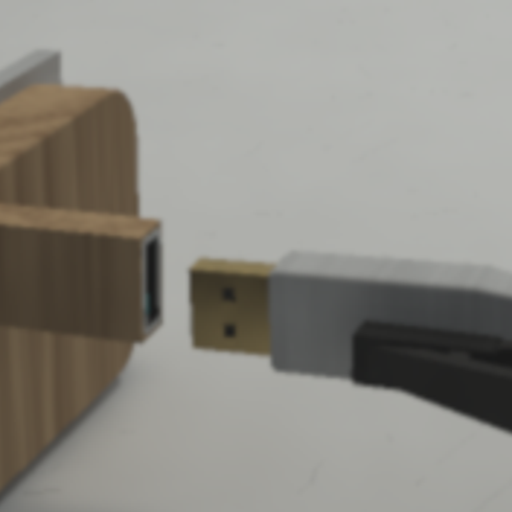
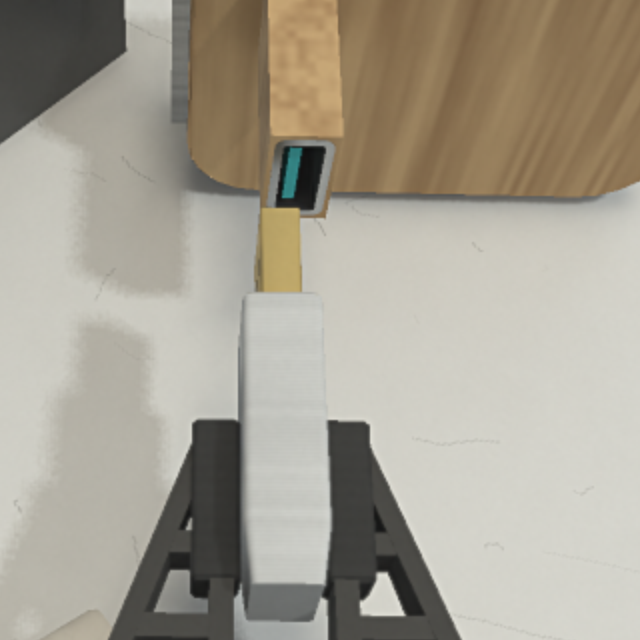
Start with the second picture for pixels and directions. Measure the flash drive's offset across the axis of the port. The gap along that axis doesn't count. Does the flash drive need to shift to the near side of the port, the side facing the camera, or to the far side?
near
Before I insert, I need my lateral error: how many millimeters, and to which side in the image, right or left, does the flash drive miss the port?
2.9 mm, left
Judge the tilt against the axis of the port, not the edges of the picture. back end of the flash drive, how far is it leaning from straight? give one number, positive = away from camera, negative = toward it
-2°
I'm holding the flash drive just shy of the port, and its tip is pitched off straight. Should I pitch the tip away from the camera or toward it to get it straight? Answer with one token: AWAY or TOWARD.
TOWARD
